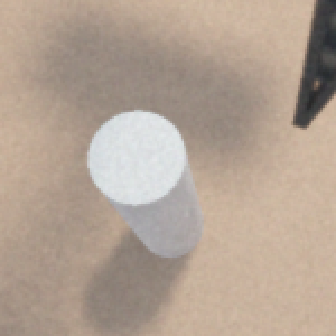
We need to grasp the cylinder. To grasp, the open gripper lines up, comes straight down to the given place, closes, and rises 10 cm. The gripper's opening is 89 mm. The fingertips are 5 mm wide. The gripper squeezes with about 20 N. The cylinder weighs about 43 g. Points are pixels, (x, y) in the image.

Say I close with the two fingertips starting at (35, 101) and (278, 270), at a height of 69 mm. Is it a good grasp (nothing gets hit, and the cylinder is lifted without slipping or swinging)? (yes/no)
yes
